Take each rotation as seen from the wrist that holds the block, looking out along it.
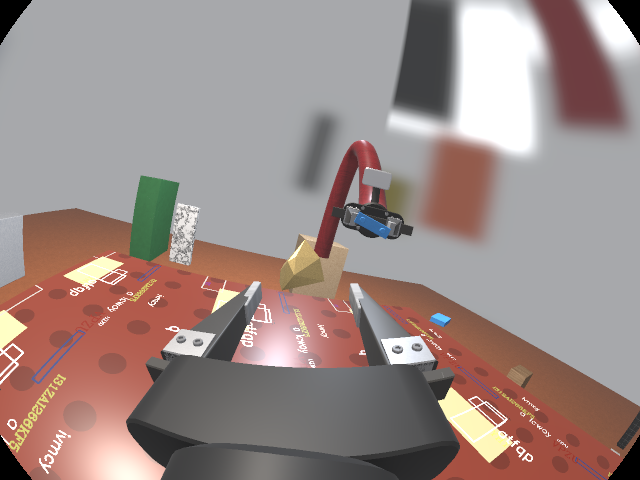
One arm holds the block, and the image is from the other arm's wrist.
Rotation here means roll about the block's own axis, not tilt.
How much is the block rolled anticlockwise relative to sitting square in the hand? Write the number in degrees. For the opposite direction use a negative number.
14.4

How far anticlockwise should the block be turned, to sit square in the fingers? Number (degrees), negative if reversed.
-14.4

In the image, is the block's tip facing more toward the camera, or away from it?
toward
